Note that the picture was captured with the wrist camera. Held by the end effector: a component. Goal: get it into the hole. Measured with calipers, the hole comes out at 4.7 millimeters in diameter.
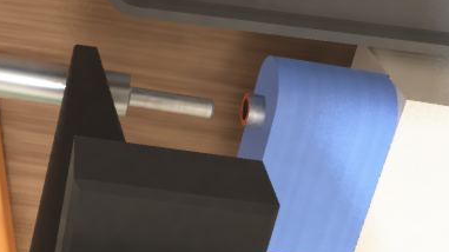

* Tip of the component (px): [212, 109]
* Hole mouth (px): [245, 109]
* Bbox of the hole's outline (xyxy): [242, 98, 248, 120]
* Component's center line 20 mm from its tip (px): [117, 93]
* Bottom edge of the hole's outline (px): [243, 120]
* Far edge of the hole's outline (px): [242, 108]
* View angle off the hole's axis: 76°
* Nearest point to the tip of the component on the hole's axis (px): [206, 103]
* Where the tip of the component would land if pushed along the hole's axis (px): [254, 115]
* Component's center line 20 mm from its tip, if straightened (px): [117, 93]
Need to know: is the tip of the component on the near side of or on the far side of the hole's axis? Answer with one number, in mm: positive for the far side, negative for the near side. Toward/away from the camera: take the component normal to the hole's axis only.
-8.1
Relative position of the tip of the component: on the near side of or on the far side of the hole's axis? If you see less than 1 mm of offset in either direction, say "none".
Near side
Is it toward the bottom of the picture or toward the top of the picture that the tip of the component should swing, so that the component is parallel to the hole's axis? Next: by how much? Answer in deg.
0°
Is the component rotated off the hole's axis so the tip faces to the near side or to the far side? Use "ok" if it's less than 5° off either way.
ok
